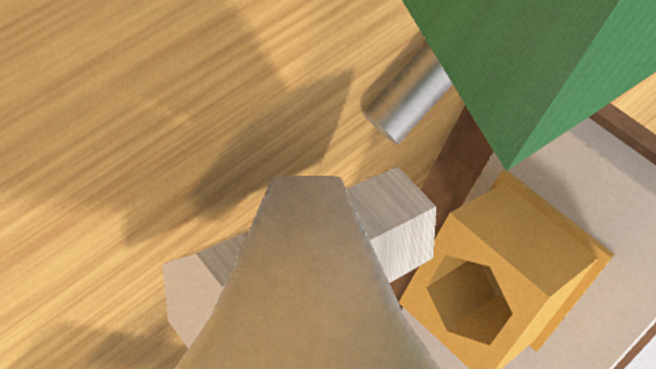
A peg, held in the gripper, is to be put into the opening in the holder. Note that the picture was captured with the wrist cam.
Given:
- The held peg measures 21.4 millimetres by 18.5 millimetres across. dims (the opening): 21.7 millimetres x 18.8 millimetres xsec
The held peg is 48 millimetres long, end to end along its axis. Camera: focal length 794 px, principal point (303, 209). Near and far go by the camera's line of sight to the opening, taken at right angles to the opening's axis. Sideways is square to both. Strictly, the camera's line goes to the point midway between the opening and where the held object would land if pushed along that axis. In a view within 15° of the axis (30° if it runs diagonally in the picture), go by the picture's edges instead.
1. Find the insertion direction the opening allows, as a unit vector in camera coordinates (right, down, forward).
[0.68, -0.31, 0.66]
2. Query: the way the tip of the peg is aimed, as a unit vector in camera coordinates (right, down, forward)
[0.71, -0.31, 0.64]
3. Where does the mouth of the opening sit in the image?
(467, 300)
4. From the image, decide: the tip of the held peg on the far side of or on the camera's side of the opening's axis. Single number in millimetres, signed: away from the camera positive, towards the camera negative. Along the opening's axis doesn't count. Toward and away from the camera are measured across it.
-11.4
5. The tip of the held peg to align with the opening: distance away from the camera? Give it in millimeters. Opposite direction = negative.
+11.4
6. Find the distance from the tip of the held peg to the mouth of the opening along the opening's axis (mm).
17.7 mm
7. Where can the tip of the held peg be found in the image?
(395, 217)
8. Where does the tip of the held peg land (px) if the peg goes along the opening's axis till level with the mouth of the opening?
(446, 191)
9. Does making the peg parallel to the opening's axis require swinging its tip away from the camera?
Yes
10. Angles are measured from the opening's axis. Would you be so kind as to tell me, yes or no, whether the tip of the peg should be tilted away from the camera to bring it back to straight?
Yes
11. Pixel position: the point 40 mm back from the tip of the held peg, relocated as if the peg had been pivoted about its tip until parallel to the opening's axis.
(245, 296)
